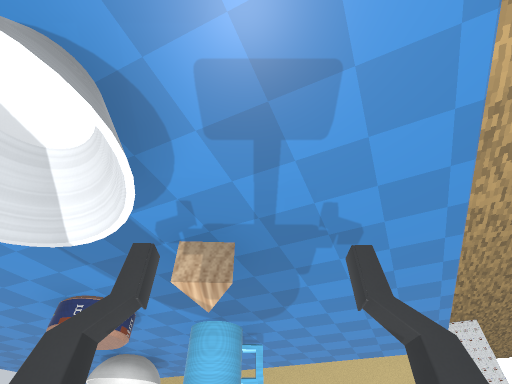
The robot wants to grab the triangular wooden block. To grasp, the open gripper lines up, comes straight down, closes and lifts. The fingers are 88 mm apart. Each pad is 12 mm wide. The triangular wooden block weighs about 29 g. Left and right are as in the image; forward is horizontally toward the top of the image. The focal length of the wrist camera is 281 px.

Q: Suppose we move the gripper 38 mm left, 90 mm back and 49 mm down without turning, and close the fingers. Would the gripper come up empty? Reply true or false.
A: false

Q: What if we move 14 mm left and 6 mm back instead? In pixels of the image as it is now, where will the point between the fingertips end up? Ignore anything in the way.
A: [223, 257]

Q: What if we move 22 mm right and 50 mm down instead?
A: [291, 175]
